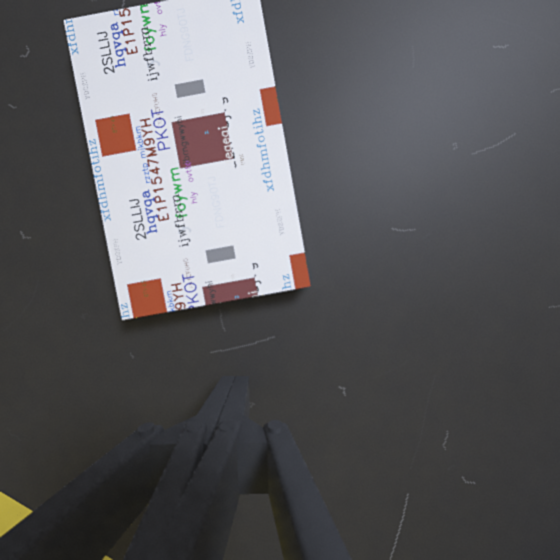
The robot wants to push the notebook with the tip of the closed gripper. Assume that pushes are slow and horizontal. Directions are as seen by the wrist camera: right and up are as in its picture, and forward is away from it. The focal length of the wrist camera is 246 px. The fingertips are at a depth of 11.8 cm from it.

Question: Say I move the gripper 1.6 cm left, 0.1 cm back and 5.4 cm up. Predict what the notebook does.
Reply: It slides along with almost no turn.
